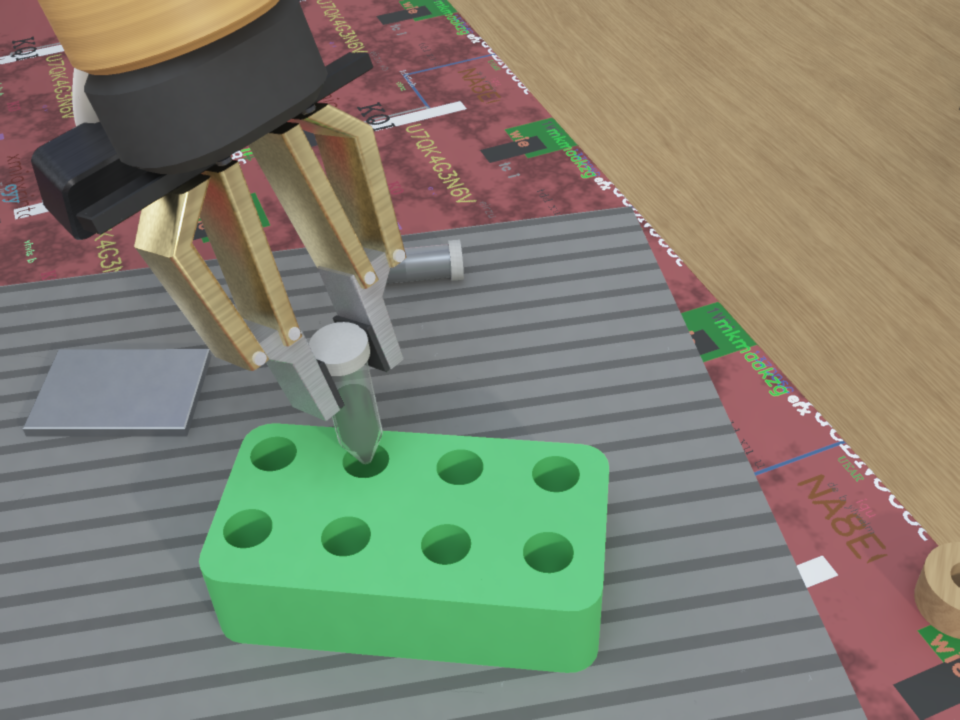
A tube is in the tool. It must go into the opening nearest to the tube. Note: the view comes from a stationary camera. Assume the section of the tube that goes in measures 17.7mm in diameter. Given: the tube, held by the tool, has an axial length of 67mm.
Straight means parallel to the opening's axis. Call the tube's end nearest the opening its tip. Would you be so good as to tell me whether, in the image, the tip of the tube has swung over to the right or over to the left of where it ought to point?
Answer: It has swung 3° over to the right.
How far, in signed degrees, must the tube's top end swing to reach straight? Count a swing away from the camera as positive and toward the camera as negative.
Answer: +2°
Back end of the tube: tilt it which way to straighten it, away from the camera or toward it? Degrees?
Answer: Away from the camera, 2°
